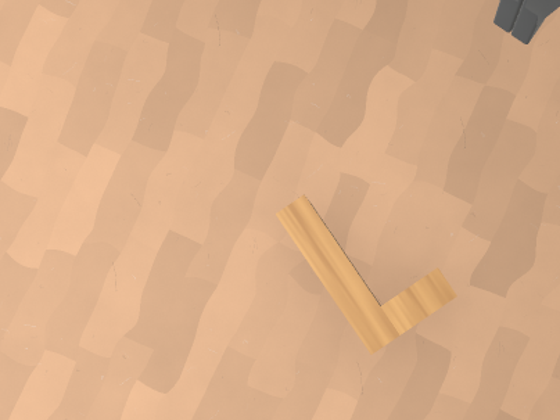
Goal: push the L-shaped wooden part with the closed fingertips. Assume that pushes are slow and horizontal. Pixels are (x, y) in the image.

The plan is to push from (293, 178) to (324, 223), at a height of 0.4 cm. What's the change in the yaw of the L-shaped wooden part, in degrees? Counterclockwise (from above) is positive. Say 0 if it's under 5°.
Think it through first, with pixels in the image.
In the image, it goes mostly down.
The center of mass is at (362, 283).
The push's line passes through the center of mass.
Pushing down, through the center of mass, slides it with almost no turn.
Answer: 0
